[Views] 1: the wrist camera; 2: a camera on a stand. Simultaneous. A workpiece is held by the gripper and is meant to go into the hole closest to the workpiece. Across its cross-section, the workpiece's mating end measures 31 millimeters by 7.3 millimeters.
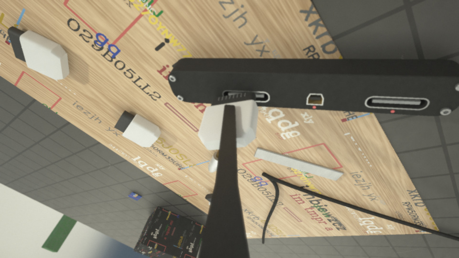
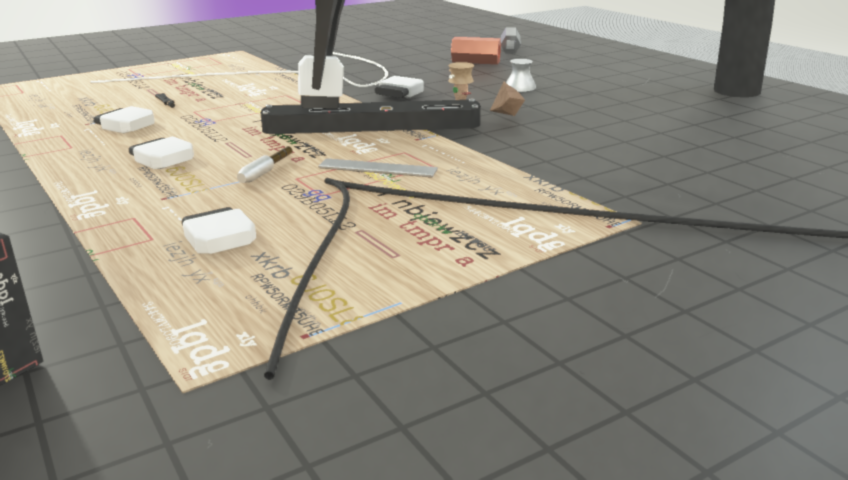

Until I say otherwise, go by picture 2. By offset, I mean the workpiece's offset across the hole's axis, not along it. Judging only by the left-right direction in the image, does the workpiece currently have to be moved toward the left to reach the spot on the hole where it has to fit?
No

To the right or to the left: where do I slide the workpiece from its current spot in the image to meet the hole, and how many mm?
To the right, 7.7 mm

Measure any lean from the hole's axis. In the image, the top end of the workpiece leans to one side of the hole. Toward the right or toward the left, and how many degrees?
Toward the right, 6°

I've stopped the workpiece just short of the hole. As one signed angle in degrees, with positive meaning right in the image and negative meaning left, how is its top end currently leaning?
6°

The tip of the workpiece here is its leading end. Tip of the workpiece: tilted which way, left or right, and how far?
6° to the left
